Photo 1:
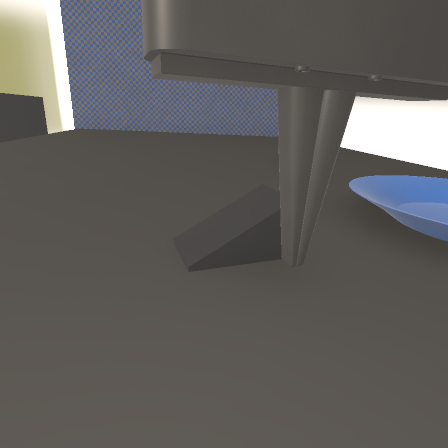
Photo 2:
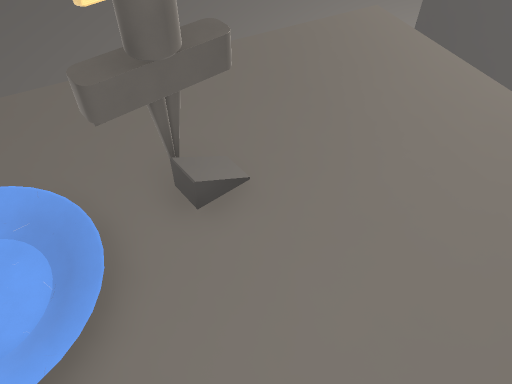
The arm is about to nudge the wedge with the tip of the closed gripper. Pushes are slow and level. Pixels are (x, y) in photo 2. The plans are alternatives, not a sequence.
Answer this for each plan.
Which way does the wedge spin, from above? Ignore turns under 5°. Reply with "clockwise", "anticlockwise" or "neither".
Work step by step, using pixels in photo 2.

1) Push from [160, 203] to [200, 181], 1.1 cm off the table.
Center of mass: [204, 177]
The line of the push goes through the center of mass.
That leaves almost no lever to turn it.
Answer: neither

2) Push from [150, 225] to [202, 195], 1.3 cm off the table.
Center of mass: [204, 177]
Looking along the push, its line passes 1.9 cm right of the center of mass.
Pushing on the right turns it counterclockwise.
Answer: anticlockwise

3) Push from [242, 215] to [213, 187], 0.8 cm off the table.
Center of mass: [204, 177]
Looking along the push, its line passes 0.2 cm right of the center of mass.
That leaves almost no lever to turn it.
Answer: neither

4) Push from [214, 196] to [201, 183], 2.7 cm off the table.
Center of mass: [204, 177]
Looking along the push, its line passes 1.3 cm left of the center of mass.
Pushing on the left turns it clockwise.
Answer: clockwise

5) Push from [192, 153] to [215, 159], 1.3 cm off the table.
Center of mass: [204, 177]
Looking along the push, its line passes 2.6 cm left of the center of mass.
Pushing on the left turns it clockwise.
Answer: clockwise

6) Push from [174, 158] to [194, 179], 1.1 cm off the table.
Center of mass: [204, 177]
Looking along the push, its line passes 0.8 cm right of the center of mass.
Pushing on the right turns it counterclockwise.
Answer: anticlockwise
